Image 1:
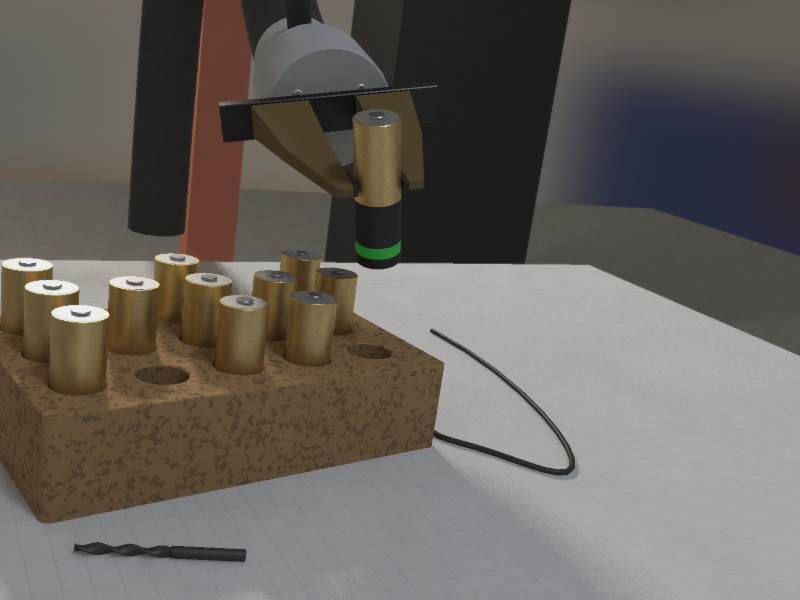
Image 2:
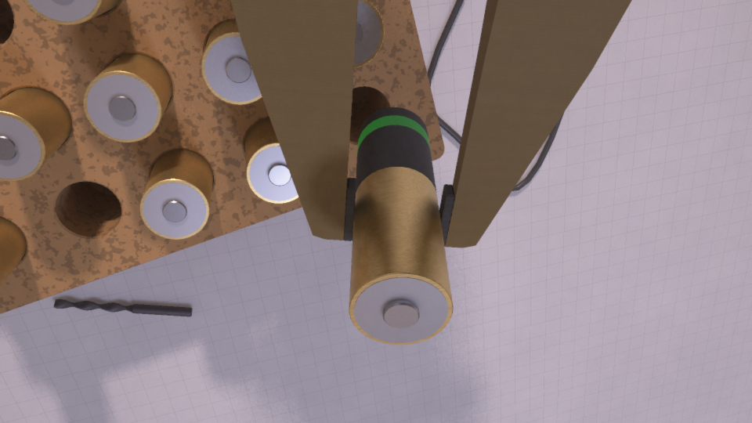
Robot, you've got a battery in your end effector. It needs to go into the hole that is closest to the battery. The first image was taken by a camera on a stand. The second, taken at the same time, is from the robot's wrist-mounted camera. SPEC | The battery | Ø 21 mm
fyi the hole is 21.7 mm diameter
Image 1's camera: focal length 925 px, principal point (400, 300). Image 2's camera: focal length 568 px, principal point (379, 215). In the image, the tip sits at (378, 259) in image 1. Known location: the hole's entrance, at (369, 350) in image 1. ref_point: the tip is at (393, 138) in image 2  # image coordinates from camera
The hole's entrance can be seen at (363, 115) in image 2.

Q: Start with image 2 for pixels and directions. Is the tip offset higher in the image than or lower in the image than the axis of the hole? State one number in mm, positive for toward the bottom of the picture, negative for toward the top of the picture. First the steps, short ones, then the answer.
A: Tip at (393, 138), hole at (363, 115)
Gap along the axis ≈ 44.1 mm
Pushed straight in, it lands at (363, 103)
Its miss has a component of 12.7 px toward the top of the picture
Scale that way ≈ 2.67 px/mm
Offset = 12.7 / 2.67 = 4.8 mm
So: -4.8
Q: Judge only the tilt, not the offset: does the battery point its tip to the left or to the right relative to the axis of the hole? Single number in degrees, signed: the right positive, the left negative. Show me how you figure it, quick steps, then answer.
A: Tip at (393, 138)
50 mm back along its center line: (398, 247)
If it were straight, that would be at (448, 204)
The difference has a component of 46.0 px to the left
At about 4.29 px/mm, that's 46.0 / 4.29 = 10.7 mm
Its back end leans asin(10.7 / 50) = 12° that way, so its tip points to the right
So: 12
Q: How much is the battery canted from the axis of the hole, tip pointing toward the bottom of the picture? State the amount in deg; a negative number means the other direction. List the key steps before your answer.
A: Tip at (393, 138)
50 mm back along its center line: (398, 247)
If it were straight, that would be at (448, 204)
The difference has a component of 42.2 px toward the bottom of the picture
At about 3.99 px/mm, that's 42.2 / 3.99 = 10.6 mm
Its back end leans asin(10.6 / 50) = 12° that way, so its tip points toward the top of the picture
So: -12
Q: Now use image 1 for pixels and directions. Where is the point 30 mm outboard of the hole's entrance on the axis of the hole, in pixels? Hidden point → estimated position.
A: (377, 290)
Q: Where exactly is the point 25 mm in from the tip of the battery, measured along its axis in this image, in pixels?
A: (377, 211)
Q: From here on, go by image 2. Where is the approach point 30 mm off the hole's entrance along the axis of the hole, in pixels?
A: (381, 139)
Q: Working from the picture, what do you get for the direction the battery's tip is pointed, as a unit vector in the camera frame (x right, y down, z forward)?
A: [0.00, -0.61, 0.80]
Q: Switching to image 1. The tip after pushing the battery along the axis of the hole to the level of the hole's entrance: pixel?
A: (366, 347)
